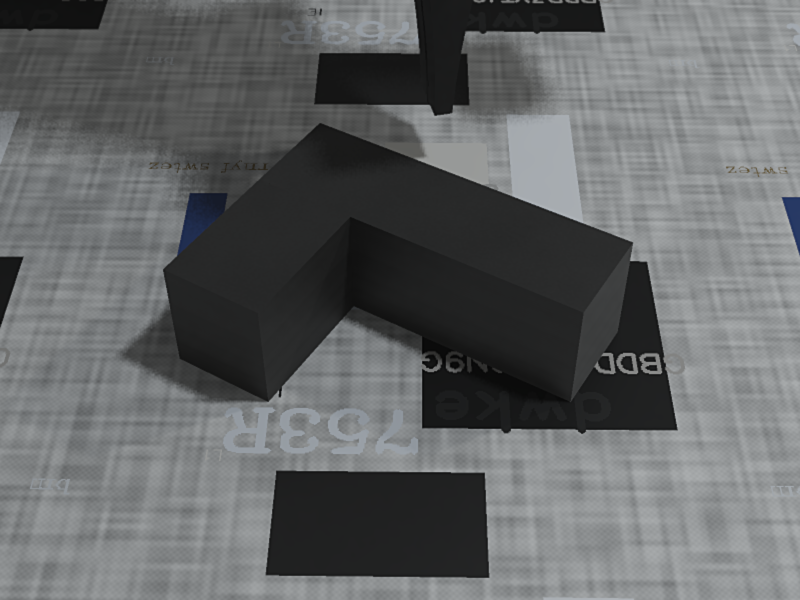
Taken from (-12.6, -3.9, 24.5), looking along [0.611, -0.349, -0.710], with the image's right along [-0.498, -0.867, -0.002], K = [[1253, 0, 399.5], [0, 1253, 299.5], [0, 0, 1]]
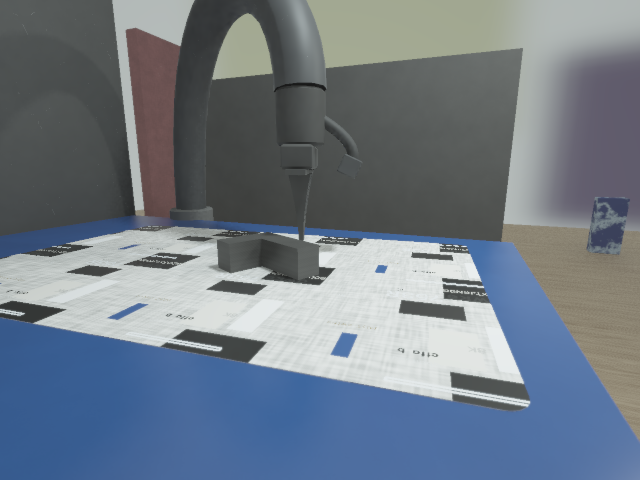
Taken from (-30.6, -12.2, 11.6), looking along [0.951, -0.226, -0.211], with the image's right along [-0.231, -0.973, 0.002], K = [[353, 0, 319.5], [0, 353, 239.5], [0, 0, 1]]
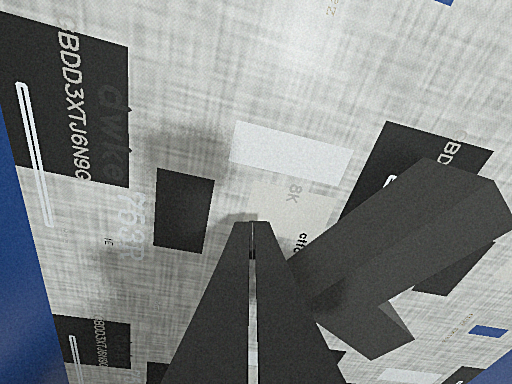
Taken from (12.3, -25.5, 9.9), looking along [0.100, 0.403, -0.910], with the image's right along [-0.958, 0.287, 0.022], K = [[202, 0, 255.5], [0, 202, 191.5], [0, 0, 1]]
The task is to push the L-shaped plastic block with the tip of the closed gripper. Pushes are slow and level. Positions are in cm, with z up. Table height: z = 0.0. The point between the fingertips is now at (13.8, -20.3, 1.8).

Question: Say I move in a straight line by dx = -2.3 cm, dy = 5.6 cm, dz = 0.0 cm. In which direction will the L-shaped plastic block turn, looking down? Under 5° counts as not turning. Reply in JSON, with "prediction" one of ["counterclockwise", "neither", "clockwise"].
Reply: {"prediction": "counterclockwise"}

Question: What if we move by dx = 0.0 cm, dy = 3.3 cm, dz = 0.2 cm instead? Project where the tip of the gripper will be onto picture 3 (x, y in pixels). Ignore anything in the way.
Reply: (270, 277)
